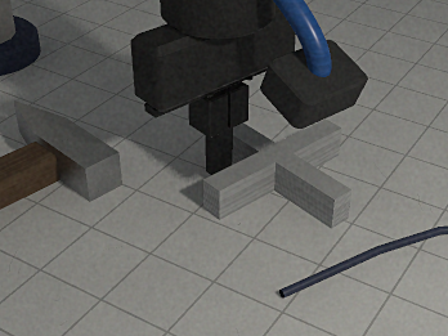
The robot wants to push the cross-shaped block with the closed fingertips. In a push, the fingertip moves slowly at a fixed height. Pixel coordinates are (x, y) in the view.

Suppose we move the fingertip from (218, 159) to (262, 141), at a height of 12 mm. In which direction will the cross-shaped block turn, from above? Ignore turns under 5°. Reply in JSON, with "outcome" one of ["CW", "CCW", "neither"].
{"outcome": "CW"}

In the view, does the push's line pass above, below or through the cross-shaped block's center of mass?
Above it

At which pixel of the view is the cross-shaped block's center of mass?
(275, 166)
